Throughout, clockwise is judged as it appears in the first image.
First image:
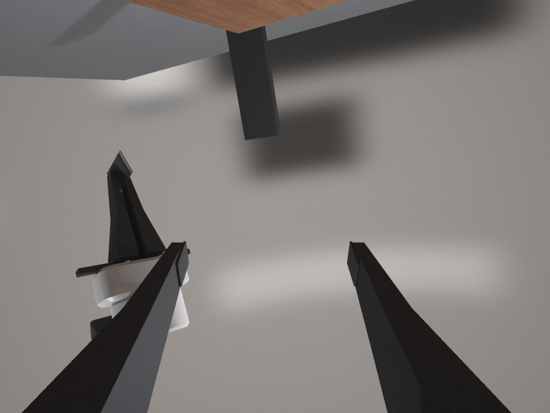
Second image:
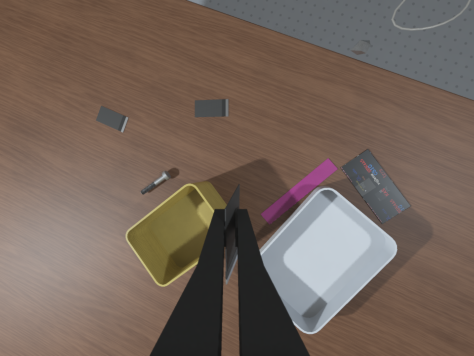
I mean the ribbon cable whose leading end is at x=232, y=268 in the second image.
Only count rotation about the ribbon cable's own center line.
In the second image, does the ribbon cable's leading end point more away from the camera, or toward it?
Away
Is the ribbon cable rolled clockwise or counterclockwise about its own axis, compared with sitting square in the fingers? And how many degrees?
Counterclockwise, 16.7 degrees
